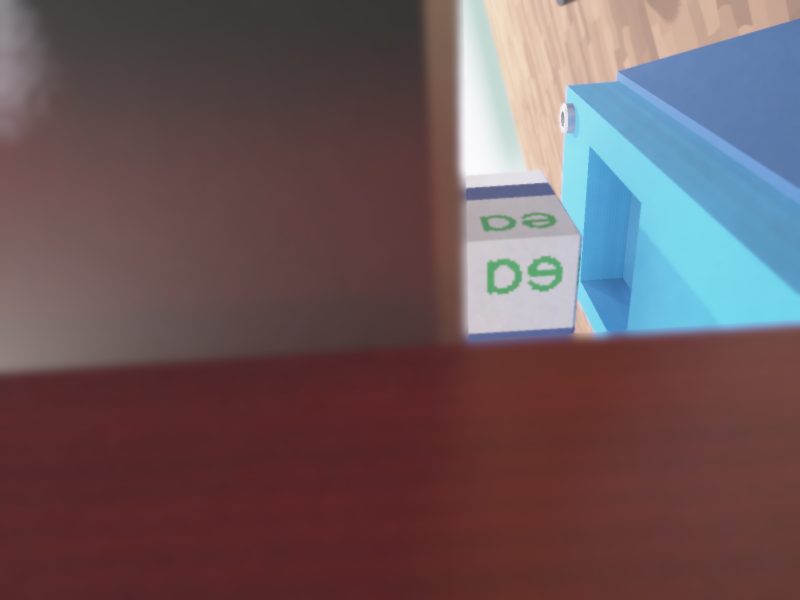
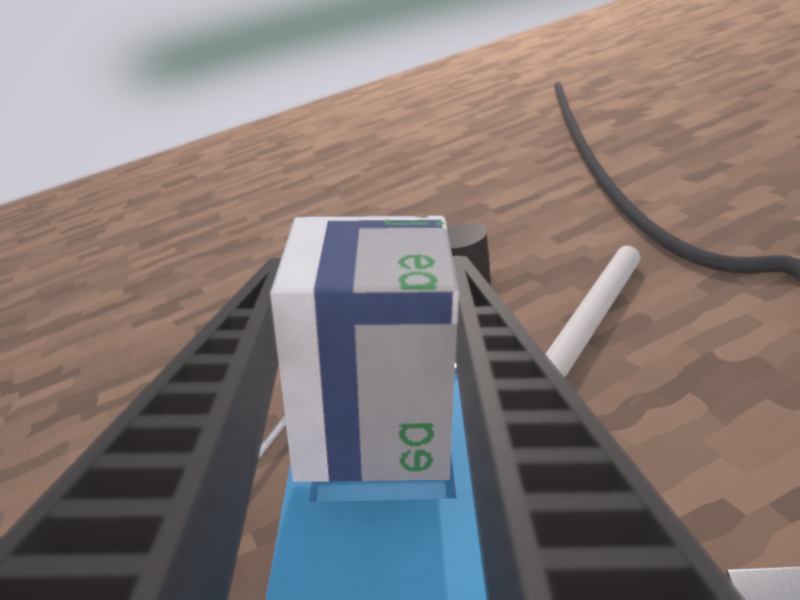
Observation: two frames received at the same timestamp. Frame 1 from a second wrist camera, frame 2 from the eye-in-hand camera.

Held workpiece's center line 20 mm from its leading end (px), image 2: x=370, y=349

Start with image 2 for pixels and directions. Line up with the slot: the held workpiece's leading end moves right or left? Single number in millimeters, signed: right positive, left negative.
2.0

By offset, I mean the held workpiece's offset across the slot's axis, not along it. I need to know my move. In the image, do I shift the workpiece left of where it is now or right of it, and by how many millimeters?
Right of it, 2.0 mm
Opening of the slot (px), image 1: x=605, y=248

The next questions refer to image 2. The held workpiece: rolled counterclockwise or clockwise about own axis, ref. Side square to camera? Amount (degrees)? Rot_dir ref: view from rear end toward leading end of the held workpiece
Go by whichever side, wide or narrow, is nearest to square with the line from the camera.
2 degrees clockwise
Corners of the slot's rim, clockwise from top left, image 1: x=589, y=145, x=641, y=202, x=623, y=361, x=580, y=280

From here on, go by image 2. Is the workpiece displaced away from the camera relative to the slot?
No

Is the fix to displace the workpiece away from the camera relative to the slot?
Yes
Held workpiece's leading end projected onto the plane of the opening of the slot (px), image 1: x=613, y=270
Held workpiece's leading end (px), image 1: x=556, y=275
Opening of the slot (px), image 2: x=383, y=448
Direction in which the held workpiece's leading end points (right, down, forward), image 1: [1.00, -0.06, -0.02]
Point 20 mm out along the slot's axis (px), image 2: x=380, y=374
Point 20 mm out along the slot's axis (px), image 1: x=495, y=257
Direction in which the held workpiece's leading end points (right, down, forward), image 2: [0.00, 0.86, 0.50]
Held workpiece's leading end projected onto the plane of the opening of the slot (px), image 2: x=374, y=466
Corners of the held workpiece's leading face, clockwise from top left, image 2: x=312, y=388, x=436, y=387, x=446, y=479, x=296, y=481
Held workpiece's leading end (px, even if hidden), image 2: x=373, y=430
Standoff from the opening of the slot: 10.1 mm
